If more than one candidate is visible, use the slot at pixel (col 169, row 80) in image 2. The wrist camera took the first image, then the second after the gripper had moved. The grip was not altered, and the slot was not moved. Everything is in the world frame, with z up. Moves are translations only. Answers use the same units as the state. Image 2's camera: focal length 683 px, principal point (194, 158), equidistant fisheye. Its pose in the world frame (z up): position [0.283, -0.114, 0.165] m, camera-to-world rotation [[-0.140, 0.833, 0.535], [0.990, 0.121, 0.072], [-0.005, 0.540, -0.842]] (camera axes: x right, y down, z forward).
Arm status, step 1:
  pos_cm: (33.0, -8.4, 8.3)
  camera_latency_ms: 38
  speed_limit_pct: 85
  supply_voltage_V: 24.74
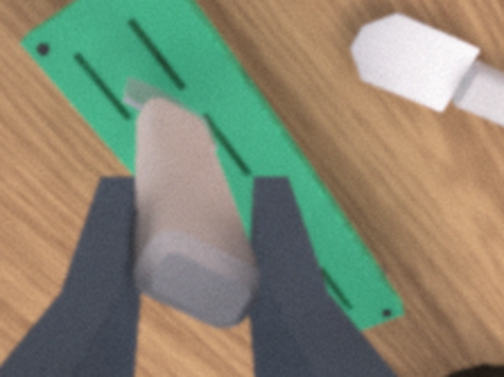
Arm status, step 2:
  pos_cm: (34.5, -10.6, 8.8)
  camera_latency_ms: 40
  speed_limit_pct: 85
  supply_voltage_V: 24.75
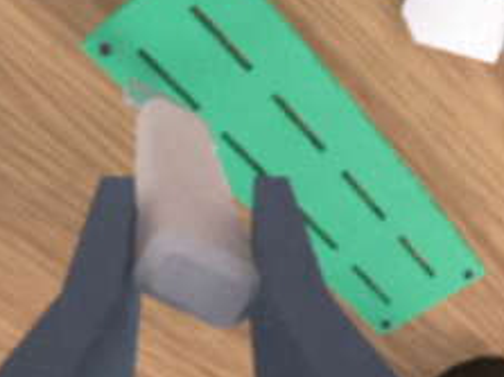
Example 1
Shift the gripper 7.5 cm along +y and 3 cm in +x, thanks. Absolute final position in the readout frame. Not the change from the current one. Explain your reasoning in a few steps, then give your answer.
Now at (34.5, -10.6, 8.8)
Move by (3.0, 7.5, 0.0)
x: 34.5 + 3.0 = 37.5
y: -10.6 + 7.5 = -3.1
z: 8.8 + 0.0 = 8.8
So: (37.5, -3.1, 8.8)
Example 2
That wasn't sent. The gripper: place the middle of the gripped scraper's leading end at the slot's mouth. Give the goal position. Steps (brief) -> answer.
Now at (34.5, -10.6, 8.8)
Move by (-0.3, 0.1, -0.4)
x: 34.5 - 0.3 = 34.2
y: -10.6 + 0.1 = -10.5
z: 8.8 - 0.4 = 8.4
So: (34.2, -10.5, 8.4)
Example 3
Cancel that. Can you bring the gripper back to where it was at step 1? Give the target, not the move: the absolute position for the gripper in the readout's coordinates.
(33.0, -8.4, 8.3)
